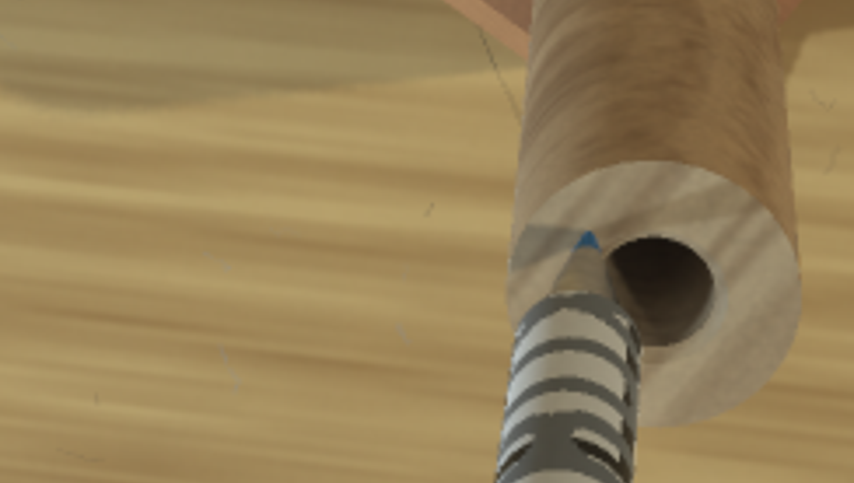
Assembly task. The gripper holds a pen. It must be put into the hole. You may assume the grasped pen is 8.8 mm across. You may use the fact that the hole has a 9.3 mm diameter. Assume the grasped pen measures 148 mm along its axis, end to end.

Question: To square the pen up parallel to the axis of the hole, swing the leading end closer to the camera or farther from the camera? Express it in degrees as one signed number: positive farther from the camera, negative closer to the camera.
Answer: -1
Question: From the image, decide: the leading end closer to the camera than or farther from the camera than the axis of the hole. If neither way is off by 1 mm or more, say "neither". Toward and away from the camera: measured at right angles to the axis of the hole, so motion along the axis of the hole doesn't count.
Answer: Closer
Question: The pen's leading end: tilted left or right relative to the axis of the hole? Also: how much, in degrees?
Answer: 1° right
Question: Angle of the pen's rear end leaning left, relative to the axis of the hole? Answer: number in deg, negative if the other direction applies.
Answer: 1
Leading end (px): (589,236)
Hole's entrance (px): (654,298)
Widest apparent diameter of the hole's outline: 122 px
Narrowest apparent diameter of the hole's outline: 110 px
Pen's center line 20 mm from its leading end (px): (576,359)
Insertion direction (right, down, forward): [-0.05, -0.59, 0.80]
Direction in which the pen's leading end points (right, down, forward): [-0.03, -0.57, 0.82]
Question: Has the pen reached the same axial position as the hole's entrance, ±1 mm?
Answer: Yes
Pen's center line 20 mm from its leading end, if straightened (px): (582,365)
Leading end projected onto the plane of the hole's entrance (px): (589,235)
